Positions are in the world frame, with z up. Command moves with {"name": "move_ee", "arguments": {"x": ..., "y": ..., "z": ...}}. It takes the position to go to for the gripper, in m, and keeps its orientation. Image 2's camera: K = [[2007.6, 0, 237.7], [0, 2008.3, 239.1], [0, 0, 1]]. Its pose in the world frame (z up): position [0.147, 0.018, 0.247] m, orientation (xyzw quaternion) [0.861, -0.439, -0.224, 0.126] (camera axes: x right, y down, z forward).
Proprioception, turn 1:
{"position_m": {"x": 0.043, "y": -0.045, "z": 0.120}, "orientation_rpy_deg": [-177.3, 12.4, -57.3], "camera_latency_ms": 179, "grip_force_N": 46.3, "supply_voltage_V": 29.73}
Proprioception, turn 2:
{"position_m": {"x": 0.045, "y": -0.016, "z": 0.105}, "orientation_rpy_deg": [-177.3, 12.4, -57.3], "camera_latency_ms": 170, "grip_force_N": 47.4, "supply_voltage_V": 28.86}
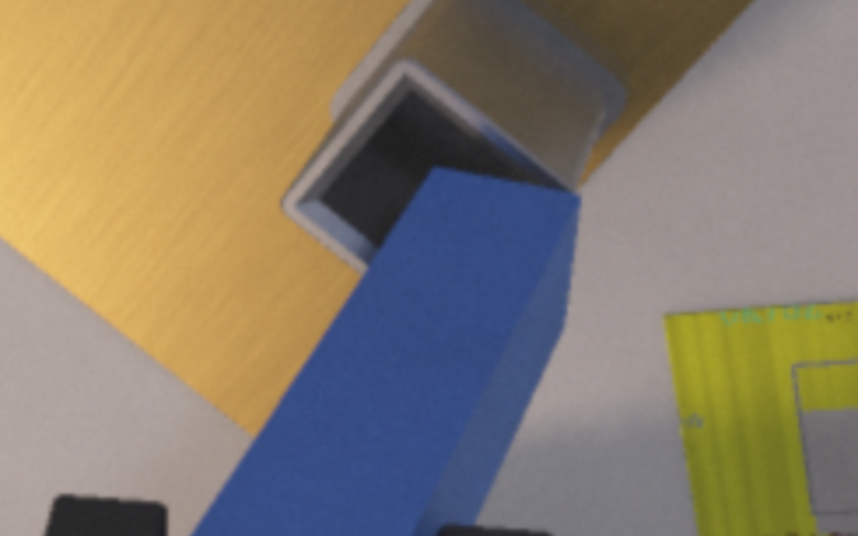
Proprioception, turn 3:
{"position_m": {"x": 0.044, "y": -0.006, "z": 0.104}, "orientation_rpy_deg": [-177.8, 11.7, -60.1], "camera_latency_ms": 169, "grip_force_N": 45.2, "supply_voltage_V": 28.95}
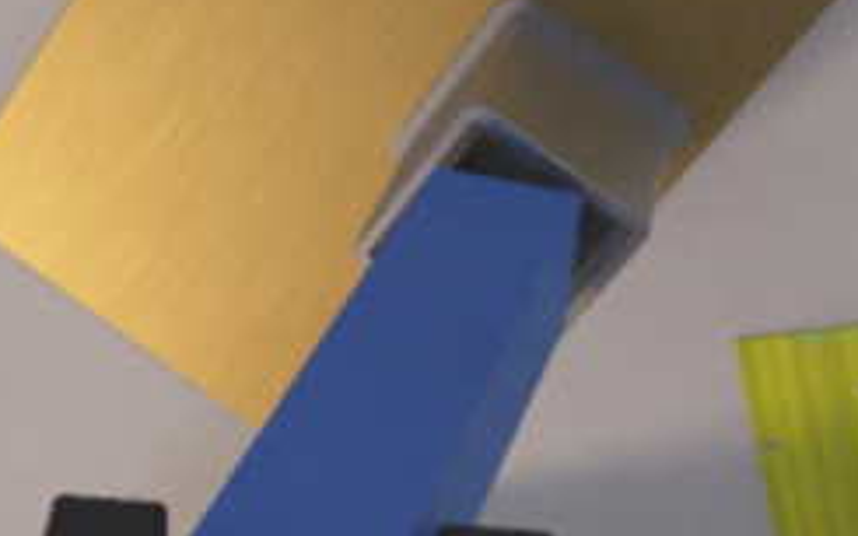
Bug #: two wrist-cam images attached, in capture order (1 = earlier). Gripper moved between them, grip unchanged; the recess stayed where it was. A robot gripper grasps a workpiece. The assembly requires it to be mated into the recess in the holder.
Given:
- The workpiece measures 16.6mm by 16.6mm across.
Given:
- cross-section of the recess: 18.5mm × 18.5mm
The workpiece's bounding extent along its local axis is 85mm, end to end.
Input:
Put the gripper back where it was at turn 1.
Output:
{"name": "move_ee", "arguments": {"x": 0.043, "y": -0.045, "z": 0.120}}

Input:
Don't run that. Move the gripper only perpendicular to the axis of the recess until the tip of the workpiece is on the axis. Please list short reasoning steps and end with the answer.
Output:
Now at {"x": 0.044, "y": -0.006, "z": 0.104}
Move by {"x": -0.002, "y": 0.000, "z": 0.000}
x: 0.044 - 0.002 = 0.042
y: -0.006 + 0.000 = -0.006
z: 0.104 + 0.000 = 0.104
=> {"name": "move_ee", "arguments": {"x": 0.042, "y": -0.006, "z": 0.104}}
